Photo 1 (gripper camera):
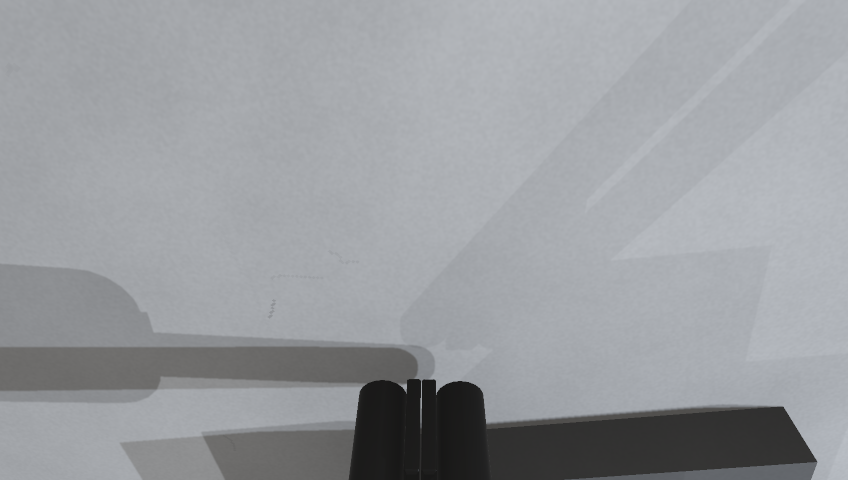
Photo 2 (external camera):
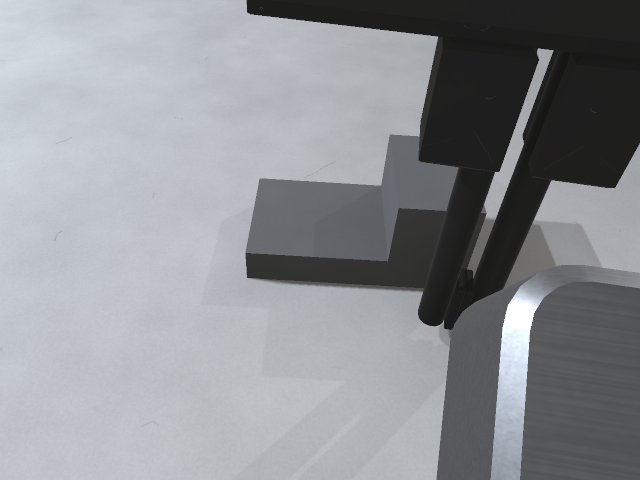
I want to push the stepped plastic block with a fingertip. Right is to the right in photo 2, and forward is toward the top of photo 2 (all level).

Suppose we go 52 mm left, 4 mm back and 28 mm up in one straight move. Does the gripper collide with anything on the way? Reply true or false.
false
